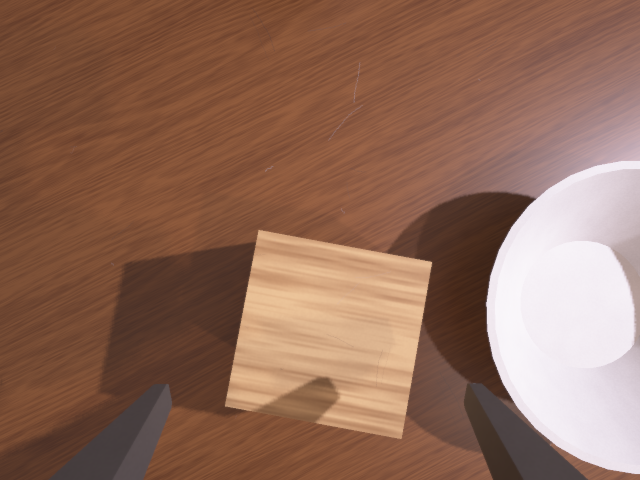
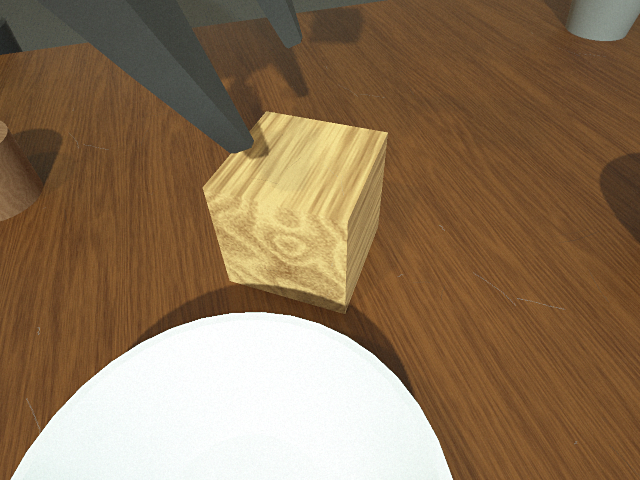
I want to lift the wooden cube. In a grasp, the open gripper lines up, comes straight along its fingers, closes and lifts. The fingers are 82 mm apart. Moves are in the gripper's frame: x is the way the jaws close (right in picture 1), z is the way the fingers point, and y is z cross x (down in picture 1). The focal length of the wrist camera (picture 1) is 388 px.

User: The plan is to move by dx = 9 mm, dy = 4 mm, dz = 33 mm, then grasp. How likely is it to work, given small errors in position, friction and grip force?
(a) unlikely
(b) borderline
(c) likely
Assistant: b

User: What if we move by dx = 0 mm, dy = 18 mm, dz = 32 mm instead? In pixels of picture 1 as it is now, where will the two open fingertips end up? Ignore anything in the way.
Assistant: (207, 365) and (428, 365)

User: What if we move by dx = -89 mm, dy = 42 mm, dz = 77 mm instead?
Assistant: (58, 342) and (222, 342)

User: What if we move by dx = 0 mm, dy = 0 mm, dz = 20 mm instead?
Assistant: (192, 346) and (443, 345)

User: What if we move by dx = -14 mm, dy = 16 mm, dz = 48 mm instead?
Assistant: (183, 334) and (384, 333)
